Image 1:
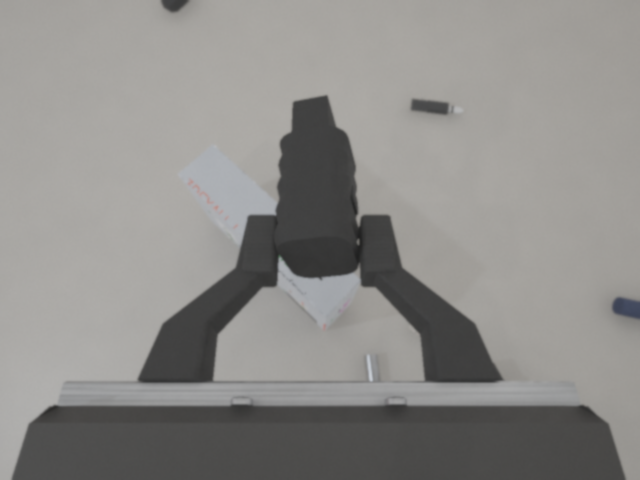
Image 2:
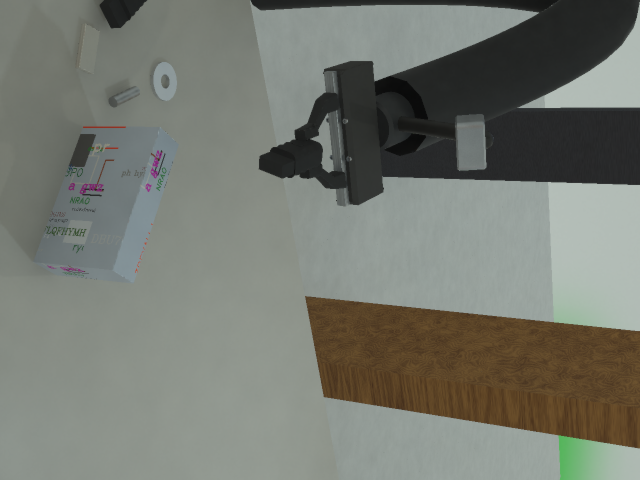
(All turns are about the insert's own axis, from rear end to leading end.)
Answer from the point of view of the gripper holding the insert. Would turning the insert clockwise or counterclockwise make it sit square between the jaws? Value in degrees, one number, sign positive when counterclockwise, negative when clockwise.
-13
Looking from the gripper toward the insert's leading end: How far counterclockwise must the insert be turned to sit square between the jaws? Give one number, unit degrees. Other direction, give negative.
-13
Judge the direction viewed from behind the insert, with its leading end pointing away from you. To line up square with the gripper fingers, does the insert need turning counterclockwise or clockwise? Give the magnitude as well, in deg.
clockwise, 13°
